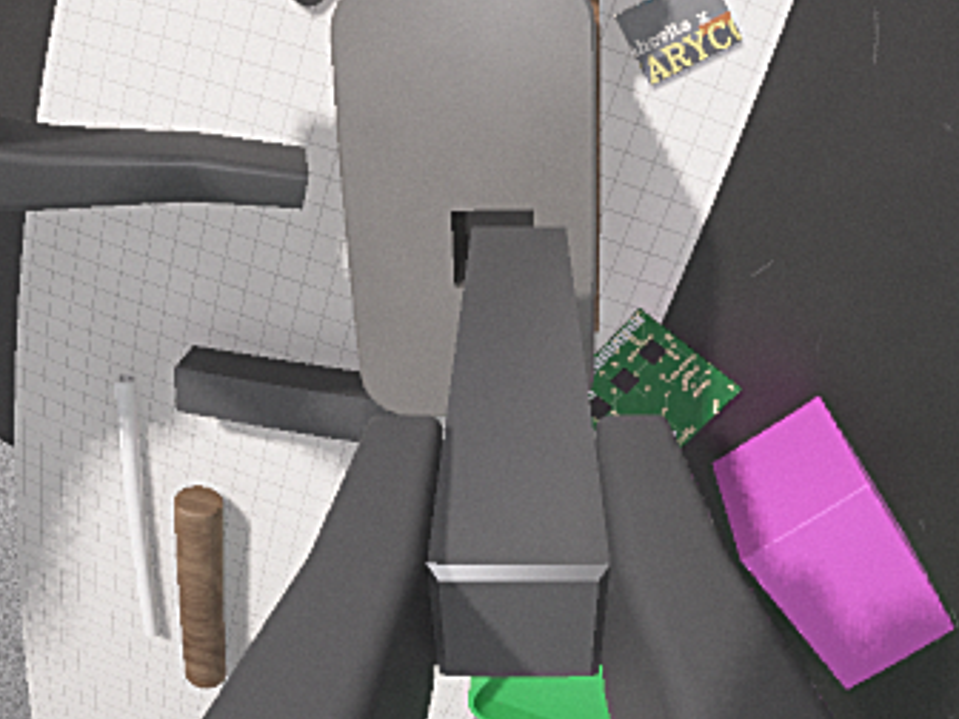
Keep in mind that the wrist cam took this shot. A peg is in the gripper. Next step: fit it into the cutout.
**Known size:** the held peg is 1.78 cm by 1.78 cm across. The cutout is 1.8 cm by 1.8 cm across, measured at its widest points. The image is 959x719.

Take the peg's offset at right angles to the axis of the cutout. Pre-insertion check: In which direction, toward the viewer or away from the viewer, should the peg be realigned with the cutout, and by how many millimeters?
Away from the viewer, 4.5 mm
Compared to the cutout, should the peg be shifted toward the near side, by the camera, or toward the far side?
Toward the far side, 4.5 mm.
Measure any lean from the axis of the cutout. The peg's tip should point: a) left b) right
b
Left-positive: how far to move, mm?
5.7 mm
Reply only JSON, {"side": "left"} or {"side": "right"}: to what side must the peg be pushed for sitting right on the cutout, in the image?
{"side": "left"}
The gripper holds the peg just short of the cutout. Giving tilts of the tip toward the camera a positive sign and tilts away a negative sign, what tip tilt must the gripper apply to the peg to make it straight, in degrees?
-3°
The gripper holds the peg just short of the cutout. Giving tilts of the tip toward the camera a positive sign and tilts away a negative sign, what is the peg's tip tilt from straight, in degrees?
+3°
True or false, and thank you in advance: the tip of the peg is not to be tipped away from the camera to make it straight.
False
